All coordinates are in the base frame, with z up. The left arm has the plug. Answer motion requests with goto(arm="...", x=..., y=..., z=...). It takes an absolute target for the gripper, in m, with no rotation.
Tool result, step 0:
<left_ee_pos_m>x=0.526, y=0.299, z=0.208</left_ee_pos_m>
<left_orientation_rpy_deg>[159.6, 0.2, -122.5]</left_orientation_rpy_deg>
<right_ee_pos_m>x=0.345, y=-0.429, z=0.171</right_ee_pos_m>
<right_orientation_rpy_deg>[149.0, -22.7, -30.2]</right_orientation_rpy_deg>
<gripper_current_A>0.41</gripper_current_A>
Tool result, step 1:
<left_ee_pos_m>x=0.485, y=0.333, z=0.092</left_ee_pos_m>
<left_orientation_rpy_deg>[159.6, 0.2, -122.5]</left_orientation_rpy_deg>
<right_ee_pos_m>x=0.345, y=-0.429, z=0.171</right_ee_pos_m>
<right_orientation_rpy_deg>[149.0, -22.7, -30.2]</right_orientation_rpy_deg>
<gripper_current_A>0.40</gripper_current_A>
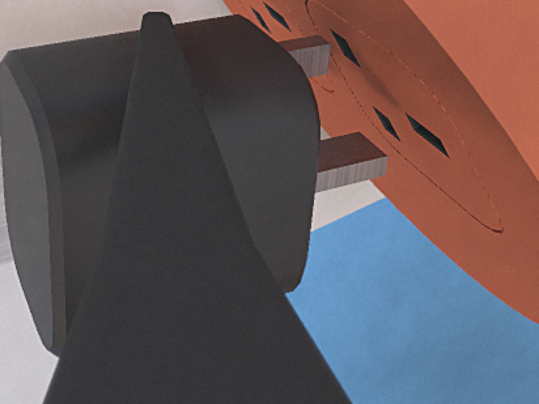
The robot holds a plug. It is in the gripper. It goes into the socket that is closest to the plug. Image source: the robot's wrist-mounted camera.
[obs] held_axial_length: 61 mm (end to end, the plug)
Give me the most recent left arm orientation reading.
[159.6, 0.2, -122.5]

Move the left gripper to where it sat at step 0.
goto(arm="left", x=0.526, y=0.299, z=0.208)
